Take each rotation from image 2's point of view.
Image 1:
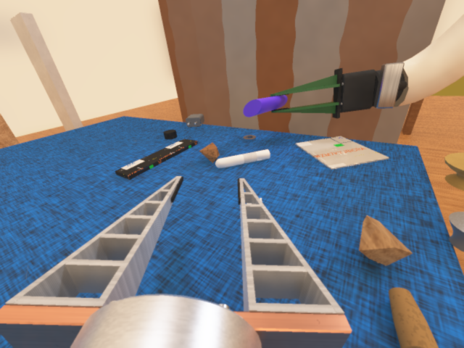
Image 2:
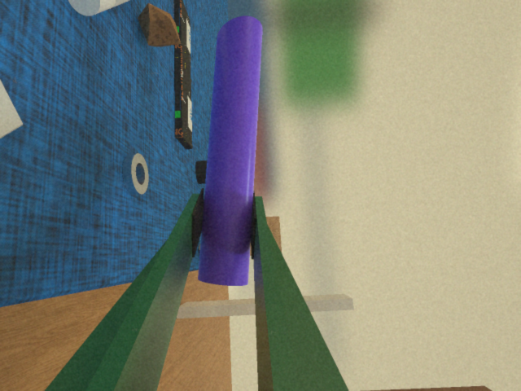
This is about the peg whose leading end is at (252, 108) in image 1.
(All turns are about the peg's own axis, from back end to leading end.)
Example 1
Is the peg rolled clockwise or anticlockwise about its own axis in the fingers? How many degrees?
Clockwise, 26.4°
